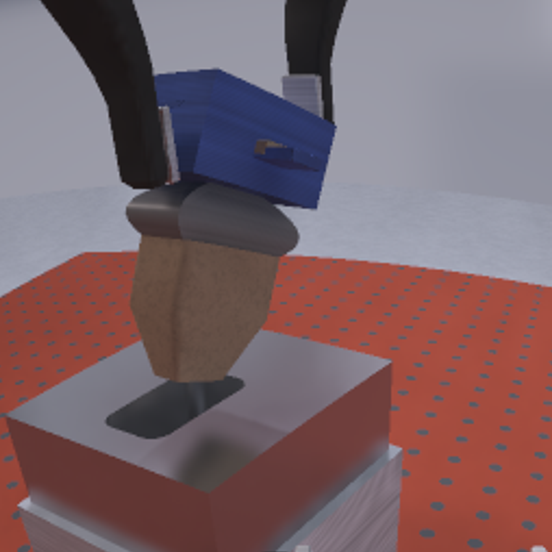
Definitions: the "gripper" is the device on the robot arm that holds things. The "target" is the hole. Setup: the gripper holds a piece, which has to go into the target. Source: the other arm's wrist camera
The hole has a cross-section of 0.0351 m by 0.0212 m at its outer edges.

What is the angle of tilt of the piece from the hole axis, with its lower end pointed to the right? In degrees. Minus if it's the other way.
-16
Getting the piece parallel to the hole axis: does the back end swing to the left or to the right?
left
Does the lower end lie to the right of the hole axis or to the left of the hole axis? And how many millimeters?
4 mm right
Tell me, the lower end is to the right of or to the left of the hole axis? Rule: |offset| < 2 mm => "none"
right
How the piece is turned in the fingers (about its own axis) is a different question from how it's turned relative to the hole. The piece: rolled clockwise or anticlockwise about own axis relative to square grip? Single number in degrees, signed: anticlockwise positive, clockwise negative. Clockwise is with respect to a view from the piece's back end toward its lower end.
0
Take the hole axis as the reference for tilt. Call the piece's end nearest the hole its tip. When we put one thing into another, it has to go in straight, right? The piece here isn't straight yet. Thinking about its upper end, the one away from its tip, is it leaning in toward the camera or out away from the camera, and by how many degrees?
Out away from the camera, 14 degrees.
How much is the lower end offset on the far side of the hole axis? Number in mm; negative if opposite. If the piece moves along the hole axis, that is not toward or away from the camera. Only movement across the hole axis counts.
-12
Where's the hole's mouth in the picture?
(176, 400)
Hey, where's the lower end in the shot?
(188, 377)
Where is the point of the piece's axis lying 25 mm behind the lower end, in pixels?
(208, 269)
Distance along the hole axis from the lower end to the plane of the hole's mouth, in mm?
11 mm
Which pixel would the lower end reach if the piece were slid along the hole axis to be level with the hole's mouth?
(194, 419)
